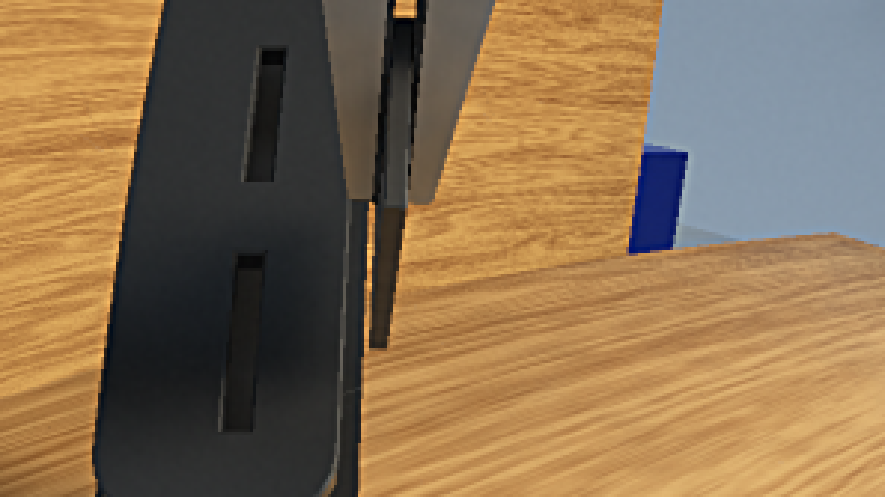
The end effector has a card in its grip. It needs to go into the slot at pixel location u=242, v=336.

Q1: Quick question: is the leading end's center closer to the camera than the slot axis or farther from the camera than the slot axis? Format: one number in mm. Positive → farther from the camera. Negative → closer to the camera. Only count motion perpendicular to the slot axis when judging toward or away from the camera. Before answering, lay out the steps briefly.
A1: Leading end at [381, 261], slot at [242, 336]
Gap along the axis ≈ 5.6 mm
Pushed straight in, it lands at [379, 286]
Its miss has a component of 48.0 px farther from the camera
Scale that way ≈ 6.8 px/mm
Offset = 48.0 / 6.8 = 7.1 mm
So: 7.1
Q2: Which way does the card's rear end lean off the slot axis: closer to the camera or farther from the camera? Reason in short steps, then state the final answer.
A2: Leading end at [381, 261]
30 mm back along its center line: [398, 117]
If it were straight, that would be at [400, 98]
The difference has a component of 18.5 px closer to the camera
At about 7.34 px/mm, that's 18.5 / 7.34 = 2.5 mm
Its rear end leans asin(2.5 / 30) = 5° that way, so its leading end points farther from the camera
So: closer
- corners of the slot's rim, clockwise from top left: [236, 252], [263, 252], [249, 429], [221, 428]
